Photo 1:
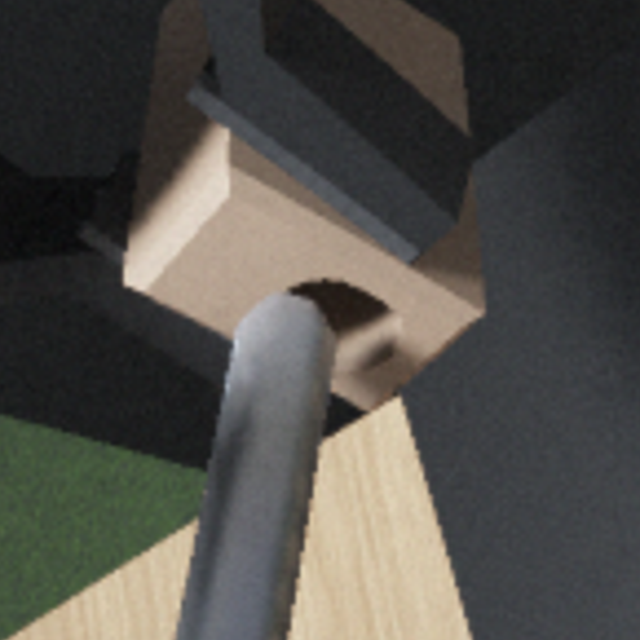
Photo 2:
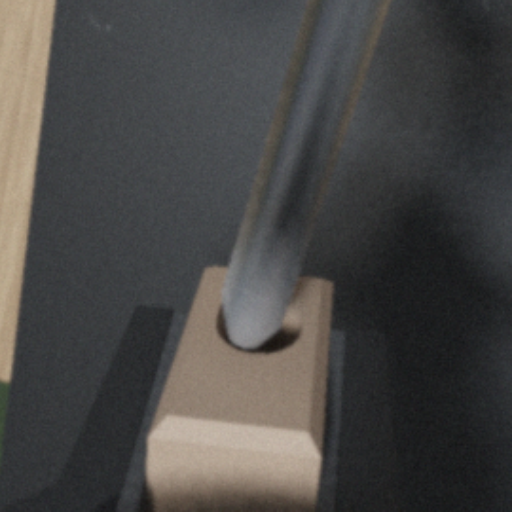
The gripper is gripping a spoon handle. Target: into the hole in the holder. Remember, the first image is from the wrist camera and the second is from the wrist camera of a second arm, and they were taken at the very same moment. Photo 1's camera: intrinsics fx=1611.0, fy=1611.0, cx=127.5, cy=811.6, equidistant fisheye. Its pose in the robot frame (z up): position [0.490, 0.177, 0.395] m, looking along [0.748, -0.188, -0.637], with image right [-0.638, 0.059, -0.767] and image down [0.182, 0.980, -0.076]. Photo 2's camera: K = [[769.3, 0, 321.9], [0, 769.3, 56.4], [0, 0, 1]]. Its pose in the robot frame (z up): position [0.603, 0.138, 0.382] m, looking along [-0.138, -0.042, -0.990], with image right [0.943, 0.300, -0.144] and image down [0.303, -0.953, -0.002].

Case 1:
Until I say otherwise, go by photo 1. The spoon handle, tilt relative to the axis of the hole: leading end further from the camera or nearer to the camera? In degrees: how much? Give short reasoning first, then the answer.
If it were straight, the spoon handle would be seen about 43° from end-on
It's seen about 52° from end-on
Its rear end leans 52 - 43 = 9° further from the camera, so its leading end points nearer to the camera
Answer: nearer, 9 degrees
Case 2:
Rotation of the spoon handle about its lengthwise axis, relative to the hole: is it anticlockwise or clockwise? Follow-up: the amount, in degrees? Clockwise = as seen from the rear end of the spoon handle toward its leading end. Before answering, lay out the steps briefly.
Across its leading end, its midline runs from (263, 300) to (321, 317)
Matched to the hole, that would run from (268, 295) to (316, 322)
So it's rolled about 20° anticlockwise
Answer: anticlockwise, 20 degrees
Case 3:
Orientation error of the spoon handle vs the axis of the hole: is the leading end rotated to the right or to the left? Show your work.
Leading end at (292, 309)
30 mm back along its center line: (247, 552)
If it were straight, that would be at (283, 528)
The difference has a component of 36.4 px to the left
At about 10.69 px/mm, that's 36.4 / 10.69 = 3.4 mm
Its rear end leans asin(3.4 / 30) = 7° that way, so its leading end points to the right
Answer: right
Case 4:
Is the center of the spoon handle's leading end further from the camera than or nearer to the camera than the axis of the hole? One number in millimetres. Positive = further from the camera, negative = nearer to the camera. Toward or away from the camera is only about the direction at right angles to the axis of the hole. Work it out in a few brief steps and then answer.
Photo 1: leading end at (292, 309), hole at (336, 326)
Photo 2: leading end at (244, 330), hole at (260, 317)
Let g be the gap along the axis, d the offset away from photo 1's camera, and s the offset to the right in photo 1
s ≈ -4.7 mm
In photo 1 it looks -1.8 mm out along the axis: 0.68 g + 0.73 d + 0.01 s = -1.8
In photo 2 it looks -2.0 mm across the axis (right is positive): 0.86 d - 0.51 s = -2.0
Solving: g = 2.9 mm, d = -5.1 mm
Answer: -5.1
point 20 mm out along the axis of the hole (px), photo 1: (334, 463)
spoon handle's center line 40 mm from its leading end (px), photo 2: (331, 56)
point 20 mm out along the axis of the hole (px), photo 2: (271, 192)
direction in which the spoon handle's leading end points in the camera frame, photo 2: [-0.28, 0.90, 0.33]
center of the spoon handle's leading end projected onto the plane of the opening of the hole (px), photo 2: (242, 348)
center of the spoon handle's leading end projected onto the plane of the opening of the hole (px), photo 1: (293, 290)
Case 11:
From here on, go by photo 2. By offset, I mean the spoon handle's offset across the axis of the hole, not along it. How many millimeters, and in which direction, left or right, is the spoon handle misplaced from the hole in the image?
2.1 mm, left
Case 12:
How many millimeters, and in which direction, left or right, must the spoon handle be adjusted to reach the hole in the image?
2.1 mm, right
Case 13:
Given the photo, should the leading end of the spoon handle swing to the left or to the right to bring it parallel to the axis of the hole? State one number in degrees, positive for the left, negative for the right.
-11
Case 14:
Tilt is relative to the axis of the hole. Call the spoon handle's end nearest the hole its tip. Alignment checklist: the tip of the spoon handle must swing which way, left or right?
right
